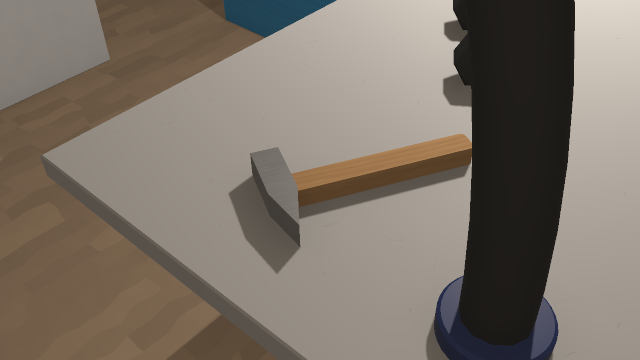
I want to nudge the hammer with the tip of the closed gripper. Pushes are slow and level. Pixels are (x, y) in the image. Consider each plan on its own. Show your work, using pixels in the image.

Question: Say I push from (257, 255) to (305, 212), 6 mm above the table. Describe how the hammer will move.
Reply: Center of mass: (288, 186)
Looking along the push, its line passes 29 mm right of the center of mass.
Pushing on the right turns it counterclockwise.
Answer: It slides, and turns counterclockwise by about 30° (seen from above).

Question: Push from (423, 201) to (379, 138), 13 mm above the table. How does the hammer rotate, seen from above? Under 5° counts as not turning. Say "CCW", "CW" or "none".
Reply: Center of mass: (288, 186)
Looking along the push, its line passes 109 mm right of the center of mass.
Pushing on the right turns it counterclockwise.
Answer: CCW

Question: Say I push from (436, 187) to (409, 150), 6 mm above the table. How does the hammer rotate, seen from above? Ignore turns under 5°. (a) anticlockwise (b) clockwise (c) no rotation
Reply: Center of mass: (288, 186)
Looking along the push, its line passes 134 mm right of the center of mass.
Pushing on the right turns it counterclockwise.
Answer: a
